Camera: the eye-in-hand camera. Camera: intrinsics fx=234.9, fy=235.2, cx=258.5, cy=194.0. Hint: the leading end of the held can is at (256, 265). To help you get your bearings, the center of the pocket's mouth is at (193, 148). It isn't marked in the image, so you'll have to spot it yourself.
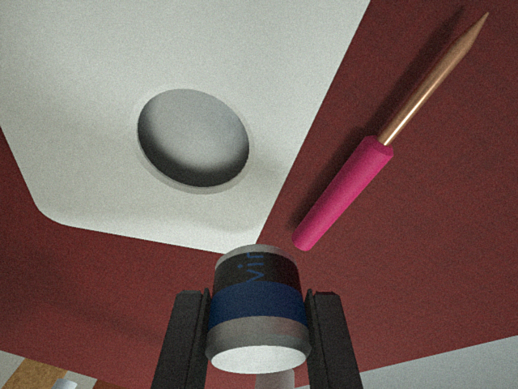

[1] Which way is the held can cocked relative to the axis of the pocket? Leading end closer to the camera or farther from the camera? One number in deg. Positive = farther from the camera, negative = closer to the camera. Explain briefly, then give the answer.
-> If it were straight, the held can would be seen about 58° from end-on
It's seen about 58° from end-on
Its rear end leans 58 - 58 = 0°
Answer: 0
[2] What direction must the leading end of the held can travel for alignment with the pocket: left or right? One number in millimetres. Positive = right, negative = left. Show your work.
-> Leading end at (256, 265), pocket at (193, 148)
Gap along the axis ≈ 24.7 mm
Pushed straight in, it lands at (257, 217)
Its miss has a component of 72.7 px right
Scale that way ≈ 2.5 px/mm
Offset = 72.7 / 2.5 = 29.1 mm
Answer: -29.1
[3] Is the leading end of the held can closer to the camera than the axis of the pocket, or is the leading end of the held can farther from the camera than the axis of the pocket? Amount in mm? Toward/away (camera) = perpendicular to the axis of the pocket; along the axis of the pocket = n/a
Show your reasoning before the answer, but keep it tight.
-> Leading end at (256, 265), pocket at (193, 148)
Gap along the axis ≈ 24.7 mm
Pushed straight in, it lands at (257, 217)
Its miss has a component of 56.8 px farther from the camera
Scale that way ≈ 1.91 px/mm
Offset = 56.8 / 1.91 = 29.7 mm
Answer: 29.7 mm farther
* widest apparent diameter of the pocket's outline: 120 px
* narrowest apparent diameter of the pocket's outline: 95 px
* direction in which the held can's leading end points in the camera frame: [-0.03, -0.66, 0.75]
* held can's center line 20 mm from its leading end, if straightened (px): (255, 322)
